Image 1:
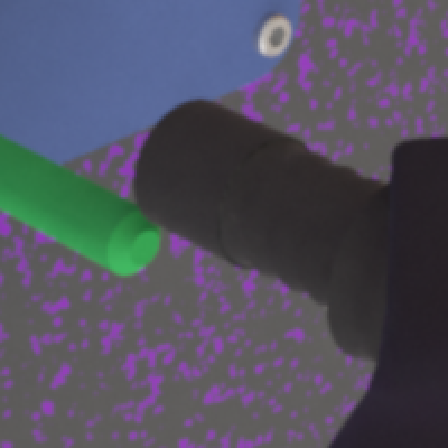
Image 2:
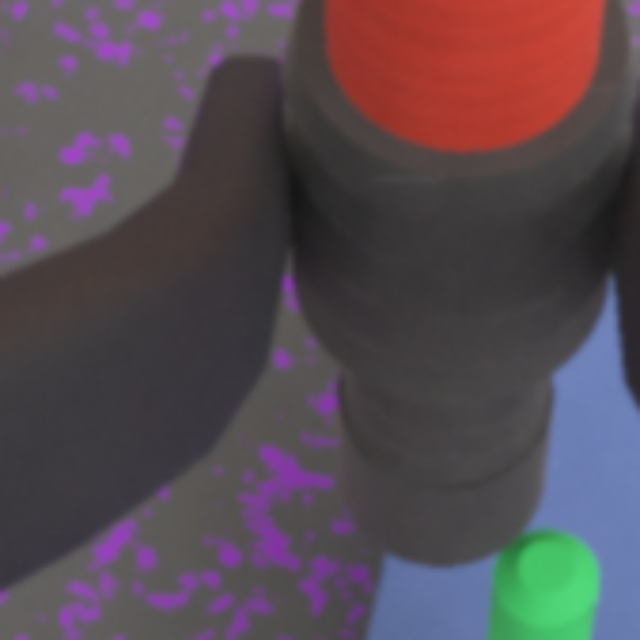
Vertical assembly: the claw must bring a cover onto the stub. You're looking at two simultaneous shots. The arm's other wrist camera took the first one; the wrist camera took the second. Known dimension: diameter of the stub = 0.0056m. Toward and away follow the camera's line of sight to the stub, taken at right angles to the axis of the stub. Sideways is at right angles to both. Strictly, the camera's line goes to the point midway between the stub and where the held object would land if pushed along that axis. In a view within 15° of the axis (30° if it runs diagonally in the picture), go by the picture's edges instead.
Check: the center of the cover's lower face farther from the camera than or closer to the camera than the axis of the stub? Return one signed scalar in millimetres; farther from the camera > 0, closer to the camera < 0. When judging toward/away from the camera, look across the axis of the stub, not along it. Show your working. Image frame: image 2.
Image 2: leading end at (442, 476), stub at (547, 567)
Image 1: leading end at (182, 161), stub at (144, 248)
Let g be the gap along the axis, d the offset away from image 2's camera, and s the offset to the right in image 2
s ≈ -5.8 mm
In image 2 it looks 4.1 mm out along the axis: 0.41 g + 0.91 d + 0.04 s = 4.1
In image 1 it looks -0.7 mm out along the axis: 0.76 g + 0.44 d + 0.49 s = -0.7
Solving: g = 0.1 mm, d = 4.7 mm
So: 4.7
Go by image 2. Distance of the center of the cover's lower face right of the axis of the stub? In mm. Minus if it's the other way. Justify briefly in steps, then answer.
Leading end at (442, 476), stub at (547, 567)
Gap along the axis ≈ 0.2 mm
Pushed straight on, it lands at (442, 477)
Its miss has a component of 111.8 px left
Scale that way ≈ 19.26 px/mm
Offset = 111.8 / 19.26 = 5.8 mm
So: -5.8
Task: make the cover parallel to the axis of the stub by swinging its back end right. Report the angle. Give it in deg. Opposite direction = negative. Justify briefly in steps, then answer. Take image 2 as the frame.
Leading end at (442, 476)
30 mm back along its center line: (456, 178)
If it were straight, that would be at (456, 178)
The difference has a component of 0.0 px right
At about 23.03 px/mm, that's 0.0 / 23.03 = 0.0 mm
Its back end leans asin(0.0 / 30) = 0° that way
So: 0
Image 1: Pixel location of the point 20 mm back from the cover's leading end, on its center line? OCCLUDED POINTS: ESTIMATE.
(370, 252)
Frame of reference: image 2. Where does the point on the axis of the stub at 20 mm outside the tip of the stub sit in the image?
(569, 389)
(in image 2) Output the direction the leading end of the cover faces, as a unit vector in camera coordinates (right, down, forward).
[-0.13, 0.50, 0.86]
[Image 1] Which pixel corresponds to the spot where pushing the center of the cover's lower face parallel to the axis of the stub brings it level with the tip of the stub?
(181, 161)
